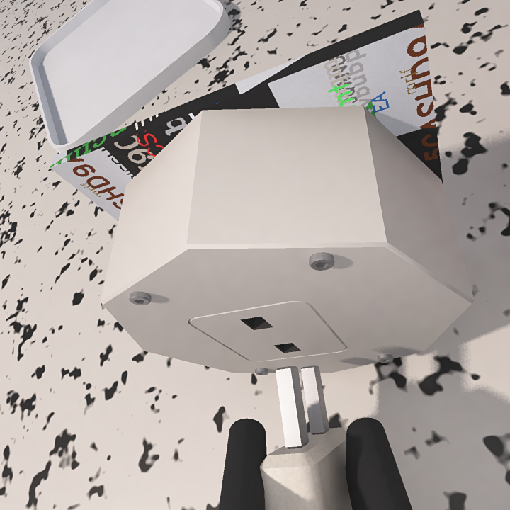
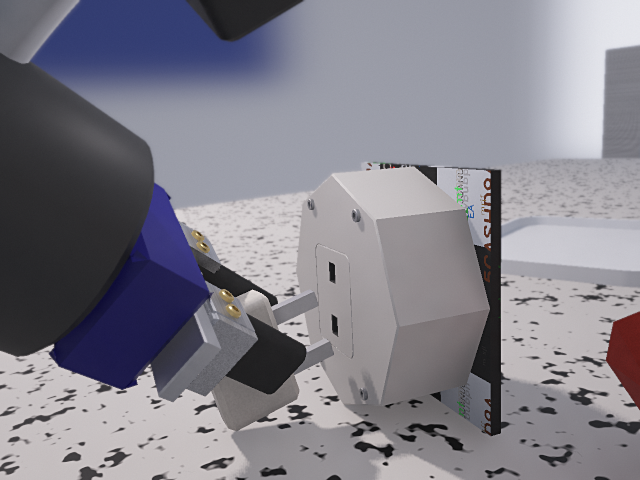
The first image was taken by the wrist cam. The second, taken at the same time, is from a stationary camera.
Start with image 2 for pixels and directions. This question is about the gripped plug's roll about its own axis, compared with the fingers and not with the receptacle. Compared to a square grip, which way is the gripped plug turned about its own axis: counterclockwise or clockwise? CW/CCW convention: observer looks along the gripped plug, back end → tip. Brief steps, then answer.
Across its tip, its midline runs from (312, 289) to (332, 352)
Square in the fingers, that would run from (318, 294) to (326, 347)
So it's rolled about 20° counterclockwise
Answer: Counterclockwise
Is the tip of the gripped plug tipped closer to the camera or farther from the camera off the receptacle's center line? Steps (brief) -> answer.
If it were straight, the gripped plug would be seen about 69° from end-on
It's seen about 73° from end-on
Its back end leans 73 - 69 = 4° farther from the camera, so its tip points closer to the camera
Answer: Closer
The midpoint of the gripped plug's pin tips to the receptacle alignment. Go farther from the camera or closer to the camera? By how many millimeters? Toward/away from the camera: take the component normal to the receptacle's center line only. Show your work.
Image 2: tip at (322, 321), receptacle at (333, 299)
Image 1: tip at (299, 366), receptacle at (273, 336)
Let g be the gap along the axis, d the offset away from image 2's camera, and s the offset downward in image 2
s ≈ 8.1 mm
In image 2 it looks 5.6 mm out along the axis: 0.93 g + 0.38 d - 0.01 s = 5.6
In image 1 it looks 7.2 mm across the axis (right is positive): -0.75 d + 0.66 s = 7.2
Solving: g = 7.1 mm, d = -2.5 mm
Answer: 2.5 mm farther
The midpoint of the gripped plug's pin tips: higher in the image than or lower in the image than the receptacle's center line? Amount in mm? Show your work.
Tip at (322, 321), receptacle at (333, 299)
Gap along the axis ≈ 7.2 mm
Pushed straight in, it lands at (339, 318)
Its miss has a component of 20.3 px down in the image
Scale that way ≈ 2.52 px/mm
Offset = 20.3 / 2.52 = 8.1 mm
Answer: 8.1 mm lower
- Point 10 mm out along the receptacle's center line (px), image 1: (273, 372)
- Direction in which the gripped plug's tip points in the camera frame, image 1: [-0.12, -0.95, 0.30]
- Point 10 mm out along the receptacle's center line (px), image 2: (310, 303)
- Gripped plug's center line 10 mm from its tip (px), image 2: (300, 332)
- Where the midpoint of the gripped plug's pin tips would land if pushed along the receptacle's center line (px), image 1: (298, 341)
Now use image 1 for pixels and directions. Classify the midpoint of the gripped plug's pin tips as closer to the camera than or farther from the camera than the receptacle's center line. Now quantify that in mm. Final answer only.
4.7 mm farther
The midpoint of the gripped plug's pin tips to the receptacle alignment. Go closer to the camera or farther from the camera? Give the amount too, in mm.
4.7 mm closer
